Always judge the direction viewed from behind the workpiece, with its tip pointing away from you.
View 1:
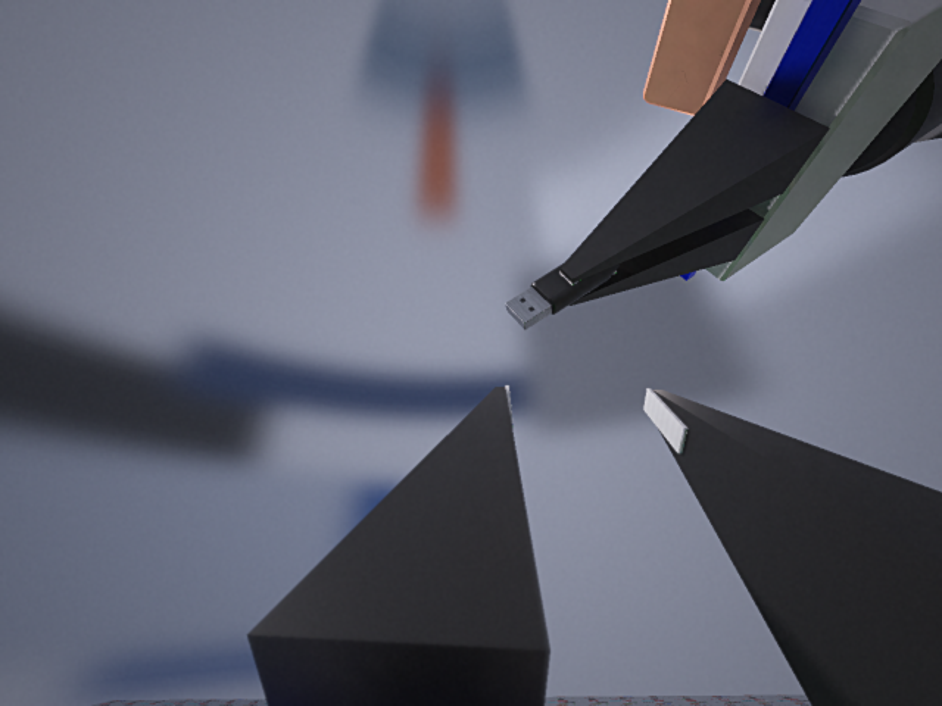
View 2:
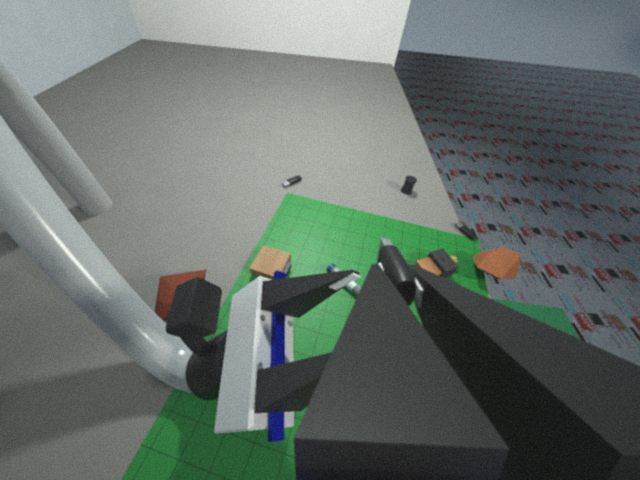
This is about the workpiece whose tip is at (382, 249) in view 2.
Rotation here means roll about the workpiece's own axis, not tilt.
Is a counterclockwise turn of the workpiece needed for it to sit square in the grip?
yes
